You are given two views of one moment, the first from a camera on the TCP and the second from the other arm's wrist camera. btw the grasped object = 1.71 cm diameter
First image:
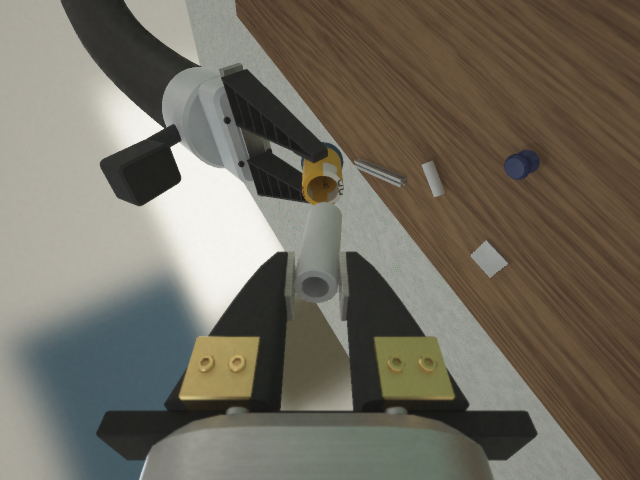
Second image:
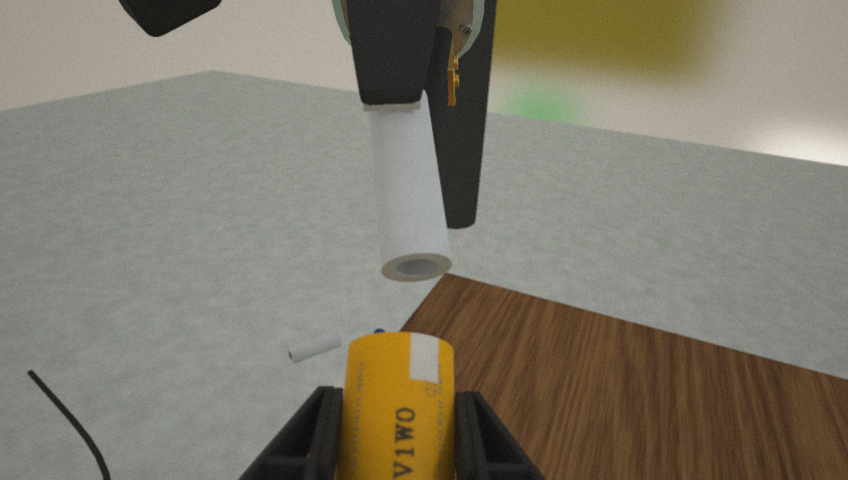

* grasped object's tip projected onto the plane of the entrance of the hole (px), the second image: (414, 352)
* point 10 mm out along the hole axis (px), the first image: (323, 200)
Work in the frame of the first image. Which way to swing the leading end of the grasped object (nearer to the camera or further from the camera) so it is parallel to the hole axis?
nearer
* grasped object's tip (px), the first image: (325, 217)
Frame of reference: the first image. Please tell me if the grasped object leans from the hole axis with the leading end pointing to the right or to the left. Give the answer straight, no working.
right
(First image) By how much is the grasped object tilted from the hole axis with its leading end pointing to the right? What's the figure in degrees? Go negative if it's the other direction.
5
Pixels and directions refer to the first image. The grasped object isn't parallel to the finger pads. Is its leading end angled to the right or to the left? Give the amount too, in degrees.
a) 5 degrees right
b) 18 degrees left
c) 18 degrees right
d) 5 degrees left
a
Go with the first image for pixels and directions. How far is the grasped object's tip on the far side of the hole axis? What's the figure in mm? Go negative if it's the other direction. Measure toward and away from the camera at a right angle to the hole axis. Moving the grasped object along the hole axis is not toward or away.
2.9
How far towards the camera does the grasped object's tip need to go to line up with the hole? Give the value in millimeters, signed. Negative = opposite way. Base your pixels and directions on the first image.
2.9
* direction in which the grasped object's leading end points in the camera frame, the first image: [0.09, -0.57, 0.81]
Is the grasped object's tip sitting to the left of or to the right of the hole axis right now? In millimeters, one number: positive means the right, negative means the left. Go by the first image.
0.8
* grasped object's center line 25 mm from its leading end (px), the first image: (321, 245)
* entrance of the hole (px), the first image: (322, 189)
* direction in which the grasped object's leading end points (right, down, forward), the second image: [0.11, 0.89, -0.44]
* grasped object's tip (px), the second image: (416, 268)
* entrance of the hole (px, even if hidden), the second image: (400, 351)
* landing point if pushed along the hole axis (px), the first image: (324, 194)
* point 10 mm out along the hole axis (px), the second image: (402, 308)
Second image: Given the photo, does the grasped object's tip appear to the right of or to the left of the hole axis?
right
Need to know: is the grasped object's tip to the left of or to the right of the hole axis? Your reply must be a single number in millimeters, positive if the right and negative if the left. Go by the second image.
3.0
